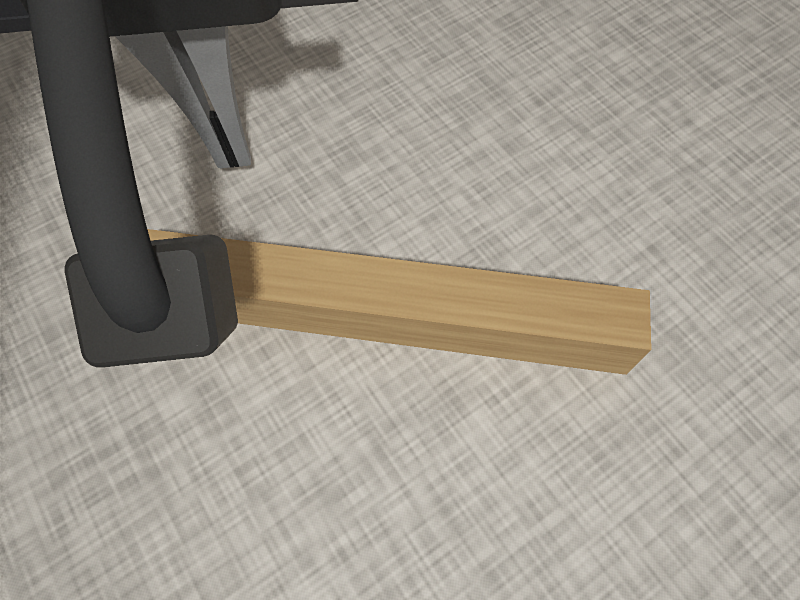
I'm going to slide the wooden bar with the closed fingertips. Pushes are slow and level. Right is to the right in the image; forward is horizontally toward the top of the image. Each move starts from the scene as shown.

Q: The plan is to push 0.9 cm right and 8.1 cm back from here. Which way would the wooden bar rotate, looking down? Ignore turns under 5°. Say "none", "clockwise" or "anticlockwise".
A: anticlockwise

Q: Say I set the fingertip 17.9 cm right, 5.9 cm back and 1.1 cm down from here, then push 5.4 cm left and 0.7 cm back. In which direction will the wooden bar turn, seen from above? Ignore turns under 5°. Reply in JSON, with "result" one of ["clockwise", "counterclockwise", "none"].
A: {"result": "none"}
